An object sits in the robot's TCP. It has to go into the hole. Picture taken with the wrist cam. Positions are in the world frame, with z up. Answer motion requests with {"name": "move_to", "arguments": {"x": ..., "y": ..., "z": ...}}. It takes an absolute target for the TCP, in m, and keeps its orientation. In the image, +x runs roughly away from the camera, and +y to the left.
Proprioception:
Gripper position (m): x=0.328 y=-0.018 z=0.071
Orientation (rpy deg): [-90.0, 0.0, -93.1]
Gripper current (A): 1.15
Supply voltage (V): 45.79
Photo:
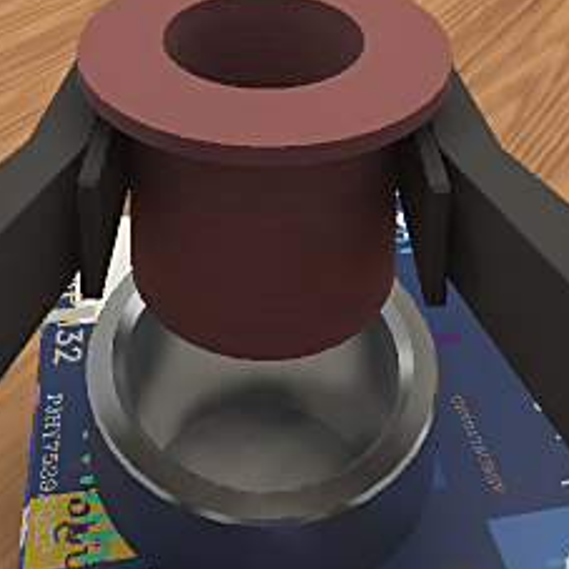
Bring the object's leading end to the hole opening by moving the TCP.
{"name": "move_to", "arguments": {"x": 0.329, "y": -0.018, "z": 0.057}}
